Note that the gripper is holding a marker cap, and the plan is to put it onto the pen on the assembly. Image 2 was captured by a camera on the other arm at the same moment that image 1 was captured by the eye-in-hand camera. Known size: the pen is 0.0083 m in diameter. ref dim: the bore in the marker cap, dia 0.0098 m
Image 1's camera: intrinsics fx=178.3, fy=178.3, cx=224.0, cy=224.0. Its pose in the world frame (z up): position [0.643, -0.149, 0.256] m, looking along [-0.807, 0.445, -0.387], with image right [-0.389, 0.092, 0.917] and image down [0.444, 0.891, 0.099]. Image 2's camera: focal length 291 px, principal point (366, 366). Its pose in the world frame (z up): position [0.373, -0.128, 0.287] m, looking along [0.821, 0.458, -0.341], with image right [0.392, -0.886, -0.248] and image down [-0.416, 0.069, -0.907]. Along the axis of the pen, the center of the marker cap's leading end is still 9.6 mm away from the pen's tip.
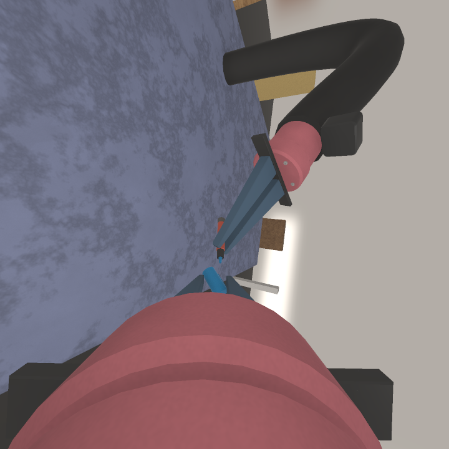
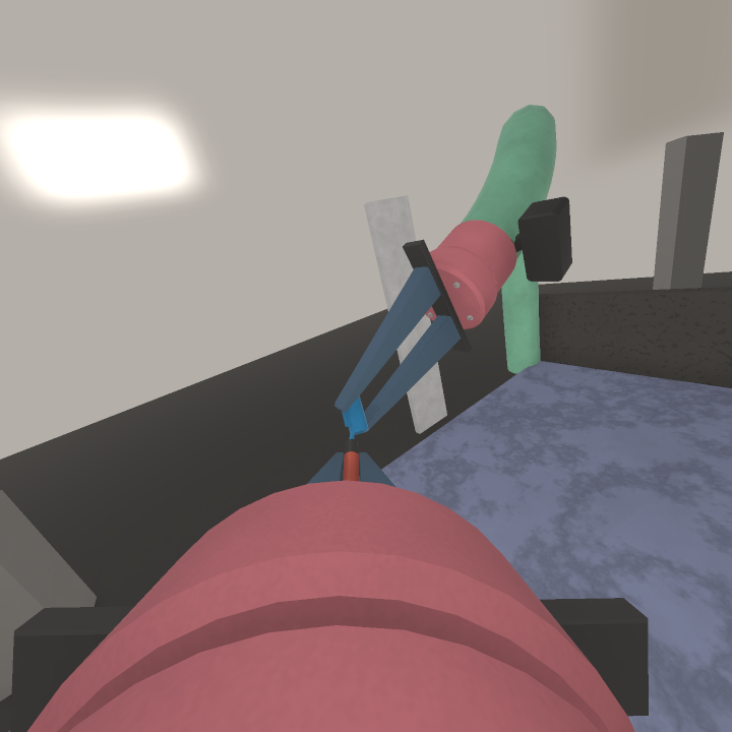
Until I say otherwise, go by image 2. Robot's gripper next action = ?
Swing the marker cap's tail end 15.1° to the right and 28.1° away from the viewer, pivoting on its leading end. Shift the marker cap 5 mm to the left and 11 mm toward the viewer. Then push it straight on.

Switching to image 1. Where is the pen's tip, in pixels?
(220, 262)

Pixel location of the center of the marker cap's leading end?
(208, 271)

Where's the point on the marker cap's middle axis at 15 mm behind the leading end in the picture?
(215, 282)

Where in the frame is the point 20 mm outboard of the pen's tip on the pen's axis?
(219, 280)

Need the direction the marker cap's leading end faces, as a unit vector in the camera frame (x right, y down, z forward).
[-0.52, -0.62, 0.59]

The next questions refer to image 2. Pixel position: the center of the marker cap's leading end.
(359, 432)

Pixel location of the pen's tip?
(351, 434)

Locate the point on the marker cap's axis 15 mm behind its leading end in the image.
(354, 412)

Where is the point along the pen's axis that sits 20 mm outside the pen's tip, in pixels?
(352, 411)

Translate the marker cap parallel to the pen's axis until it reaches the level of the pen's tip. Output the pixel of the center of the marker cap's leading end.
(359, 443)

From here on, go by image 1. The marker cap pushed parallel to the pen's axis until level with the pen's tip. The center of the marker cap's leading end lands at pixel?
(208, 263)
